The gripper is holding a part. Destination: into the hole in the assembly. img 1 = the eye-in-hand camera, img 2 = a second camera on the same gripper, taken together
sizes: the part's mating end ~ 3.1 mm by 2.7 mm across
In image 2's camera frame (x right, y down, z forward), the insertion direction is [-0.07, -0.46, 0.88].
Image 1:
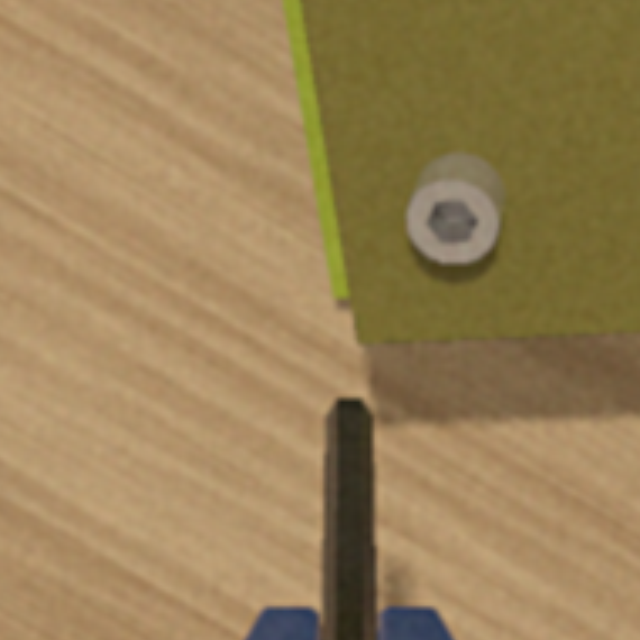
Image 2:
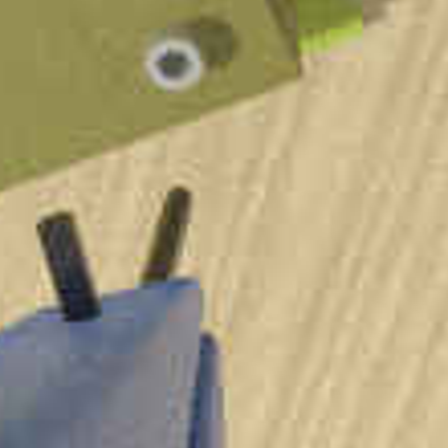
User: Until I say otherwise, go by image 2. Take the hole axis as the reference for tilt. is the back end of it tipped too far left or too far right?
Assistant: left
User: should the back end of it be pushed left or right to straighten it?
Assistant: right
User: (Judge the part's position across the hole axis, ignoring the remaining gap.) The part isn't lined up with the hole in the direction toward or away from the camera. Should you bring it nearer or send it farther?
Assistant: Nearer
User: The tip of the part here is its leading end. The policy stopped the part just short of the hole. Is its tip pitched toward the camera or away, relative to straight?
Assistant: Its tip is pitched away from the camera.
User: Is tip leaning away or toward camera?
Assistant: away
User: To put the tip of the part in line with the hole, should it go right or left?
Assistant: Left
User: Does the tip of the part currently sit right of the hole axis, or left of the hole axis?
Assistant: Right
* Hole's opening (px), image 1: (452, 222)
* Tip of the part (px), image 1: (349, 414)
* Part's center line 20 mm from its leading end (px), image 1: (349, 592)
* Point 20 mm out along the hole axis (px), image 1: (412, 354)
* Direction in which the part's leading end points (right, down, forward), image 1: [-0.02, -0.52, 0.85]
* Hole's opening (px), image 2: (174, 64)
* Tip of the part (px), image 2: (180, 199)
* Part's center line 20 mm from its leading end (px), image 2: (160, 271)
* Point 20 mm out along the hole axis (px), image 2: (169, 143)
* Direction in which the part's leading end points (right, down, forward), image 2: [0.00, -0.31, 0.95]
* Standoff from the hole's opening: 27.4 mm
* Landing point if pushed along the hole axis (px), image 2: (184, 85)
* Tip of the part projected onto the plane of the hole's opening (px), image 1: (413, 225)
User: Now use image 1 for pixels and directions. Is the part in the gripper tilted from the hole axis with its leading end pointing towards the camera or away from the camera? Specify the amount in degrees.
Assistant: Away, 4 degrees
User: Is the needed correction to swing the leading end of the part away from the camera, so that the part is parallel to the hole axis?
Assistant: No
